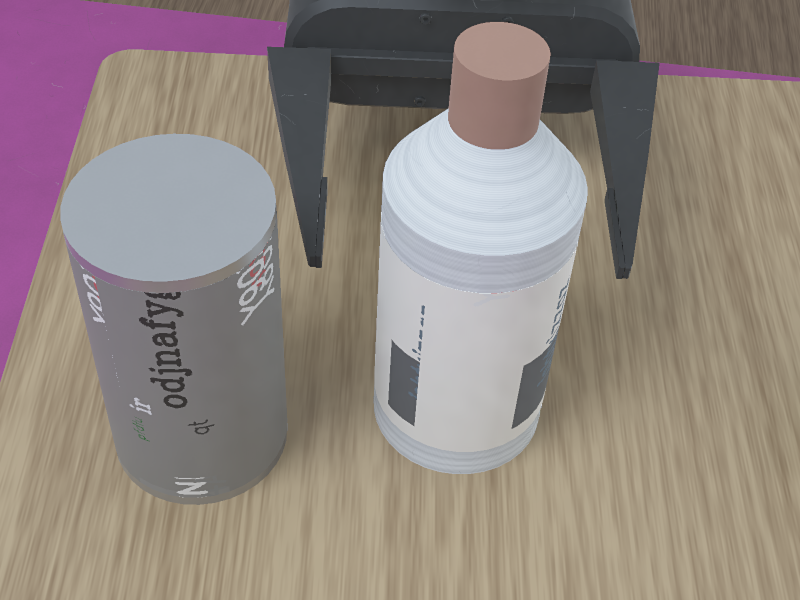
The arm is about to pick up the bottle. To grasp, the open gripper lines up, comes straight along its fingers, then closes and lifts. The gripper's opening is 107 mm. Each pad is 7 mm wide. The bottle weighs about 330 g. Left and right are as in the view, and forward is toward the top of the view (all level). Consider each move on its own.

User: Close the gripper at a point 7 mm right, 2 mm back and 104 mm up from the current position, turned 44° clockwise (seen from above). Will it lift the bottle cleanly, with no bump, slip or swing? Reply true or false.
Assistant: false

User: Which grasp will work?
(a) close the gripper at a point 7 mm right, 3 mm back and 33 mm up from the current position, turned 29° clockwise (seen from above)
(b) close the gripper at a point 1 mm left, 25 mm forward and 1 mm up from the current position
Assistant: (a)

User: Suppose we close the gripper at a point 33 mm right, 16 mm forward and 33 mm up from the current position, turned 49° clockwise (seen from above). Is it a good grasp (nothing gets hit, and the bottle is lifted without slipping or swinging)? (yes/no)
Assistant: no
